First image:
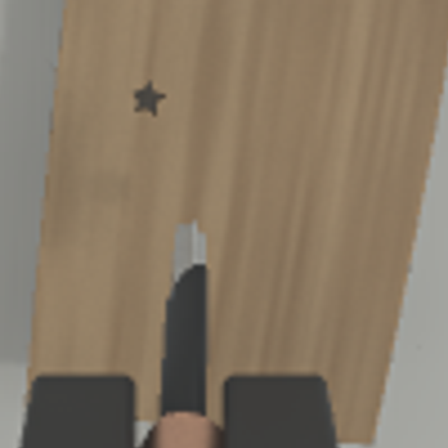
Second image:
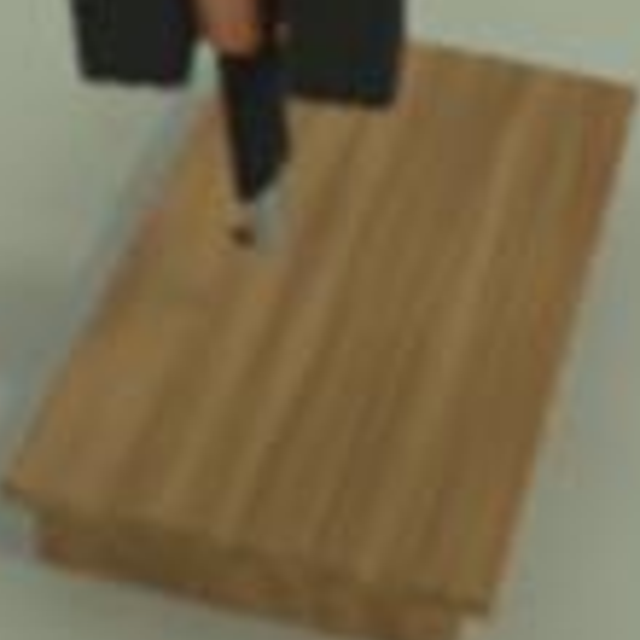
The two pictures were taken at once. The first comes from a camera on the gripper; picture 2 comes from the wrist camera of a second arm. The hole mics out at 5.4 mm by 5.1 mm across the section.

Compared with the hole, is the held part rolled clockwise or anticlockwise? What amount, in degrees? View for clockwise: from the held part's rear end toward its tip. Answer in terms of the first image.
Can't tell exactly from this view: somewhere between 39° clockwise and 3° clockwise. A closer look or another angle would help.

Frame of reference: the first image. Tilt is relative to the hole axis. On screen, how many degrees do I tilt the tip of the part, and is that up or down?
18°, down

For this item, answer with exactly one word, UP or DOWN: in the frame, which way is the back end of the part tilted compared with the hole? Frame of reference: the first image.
DOWN

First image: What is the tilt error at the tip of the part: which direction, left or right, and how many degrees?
Right, 3°

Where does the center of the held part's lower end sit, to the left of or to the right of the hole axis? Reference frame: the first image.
right

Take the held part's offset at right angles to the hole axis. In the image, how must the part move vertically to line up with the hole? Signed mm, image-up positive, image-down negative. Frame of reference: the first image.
+17 mm

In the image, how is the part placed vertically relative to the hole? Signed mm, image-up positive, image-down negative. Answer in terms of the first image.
-17 mm
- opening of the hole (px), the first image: [147, 99]
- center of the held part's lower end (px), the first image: [188, 232]
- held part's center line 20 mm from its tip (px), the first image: [185, 322]
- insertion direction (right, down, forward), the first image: [-0.03, -0.36, 0.93]
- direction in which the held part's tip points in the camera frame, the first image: [0.03, -0.63, 0.77]
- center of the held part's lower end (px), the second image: [271, 239]
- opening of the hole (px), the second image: [244, 235]
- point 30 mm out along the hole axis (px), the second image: [250, 38]
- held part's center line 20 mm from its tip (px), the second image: [259, 139]
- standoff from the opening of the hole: 14 mm
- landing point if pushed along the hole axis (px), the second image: [267, 326]
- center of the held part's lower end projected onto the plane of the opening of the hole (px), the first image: [185, 210]

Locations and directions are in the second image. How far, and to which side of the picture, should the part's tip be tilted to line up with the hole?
5° to the left

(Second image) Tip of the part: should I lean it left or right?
Left.
